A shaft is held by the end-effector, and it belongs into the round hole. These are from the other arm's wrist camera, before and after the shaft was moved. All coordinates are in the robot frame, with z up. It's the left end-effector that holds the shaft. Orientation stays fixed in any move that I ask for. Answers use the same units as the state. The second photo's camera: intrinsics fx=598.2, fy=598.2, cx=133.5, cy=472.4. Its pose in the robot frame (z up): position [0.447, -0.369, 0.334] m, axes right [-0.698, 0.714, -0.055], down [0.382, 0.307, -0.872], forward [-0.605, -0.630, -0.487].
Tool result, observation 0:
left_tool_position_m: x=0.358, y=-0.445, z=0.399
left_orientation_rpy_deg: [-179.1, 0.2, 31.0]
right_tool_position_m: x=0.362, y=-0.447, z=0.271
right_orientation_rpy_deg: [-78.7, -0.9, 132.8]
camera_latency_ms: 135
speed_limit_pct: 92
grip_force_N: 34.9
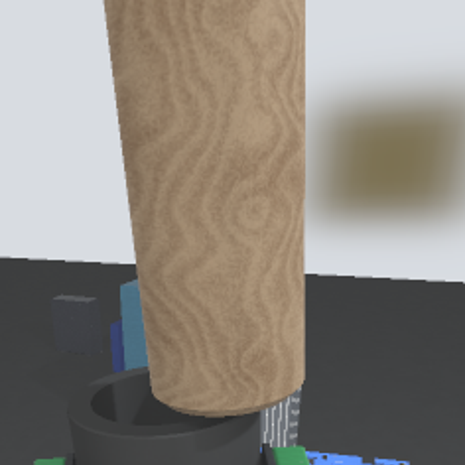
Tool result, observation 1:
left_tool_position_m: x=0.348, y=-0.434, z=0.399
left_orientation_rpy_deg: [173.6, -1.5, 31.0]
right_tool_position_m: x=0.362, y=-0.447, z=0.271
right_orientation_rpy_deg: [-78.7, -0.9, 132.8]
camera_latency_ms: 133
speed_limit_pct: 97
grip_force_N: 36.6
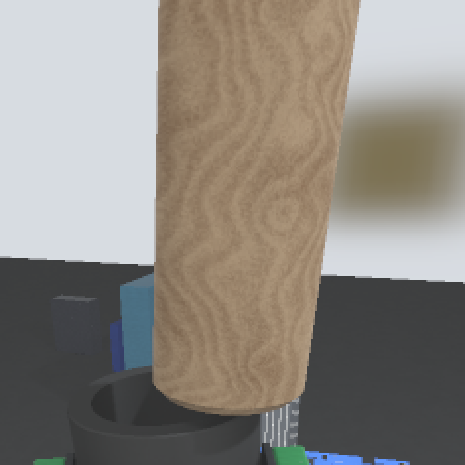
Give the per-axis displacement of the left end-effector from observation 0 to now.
x=-0.010, y=0.011, z=0.000
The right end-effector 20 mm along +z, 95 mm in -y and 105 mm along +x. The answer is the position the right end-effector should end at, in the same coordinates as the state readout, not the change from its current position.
x=0.467, y=-0.542, z=0.291
